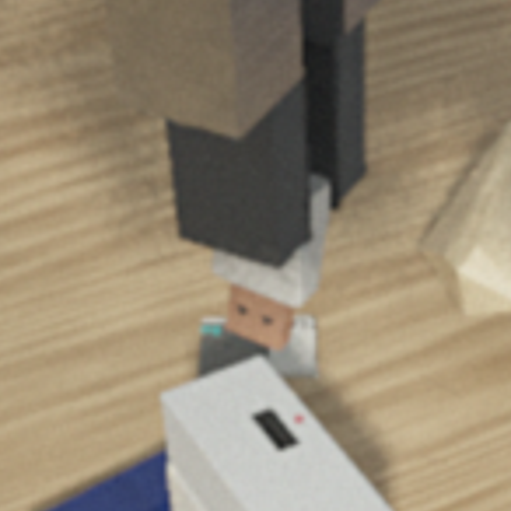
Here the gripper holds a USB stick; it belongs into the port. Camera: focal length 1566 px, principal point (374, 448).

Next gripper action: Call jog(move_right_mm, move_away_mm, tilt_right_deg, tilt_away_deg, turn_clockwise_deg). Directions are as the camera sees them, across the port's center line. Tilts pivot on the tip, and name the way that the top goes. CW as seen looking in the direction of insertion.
jog(2.0, -3.7, -9, -4, 33)

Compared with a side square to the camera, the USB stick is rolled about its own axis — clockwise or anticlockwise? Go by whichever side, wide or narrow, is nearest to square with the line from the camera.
clockwise

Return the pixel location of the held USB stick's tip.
(258, 334)

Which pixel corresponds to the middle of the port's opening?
(275, 429)

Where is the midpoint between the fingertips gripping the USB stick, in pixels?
(275, 212)

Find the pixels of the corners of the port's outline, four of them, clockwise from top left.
(248, 415), (271, 406), (302, 443), (278, 453)

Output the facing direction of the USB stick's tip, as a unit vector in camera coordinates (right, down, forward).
[-0.15, 0.77, 0.62]

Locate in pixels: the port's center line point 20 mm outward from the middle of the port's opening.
(269, 351)

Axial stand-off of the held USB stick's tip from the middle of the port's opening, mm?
21 mm

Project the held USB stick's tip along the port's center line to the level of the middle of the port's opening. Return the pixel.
(264, 417)

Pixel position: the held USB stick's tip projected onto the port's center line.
(269, 346)

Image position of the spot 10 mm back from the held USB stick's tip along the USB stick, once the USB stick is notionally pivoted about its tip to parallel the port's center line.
(255, 293)

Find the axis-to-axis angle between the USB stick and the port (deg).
10°
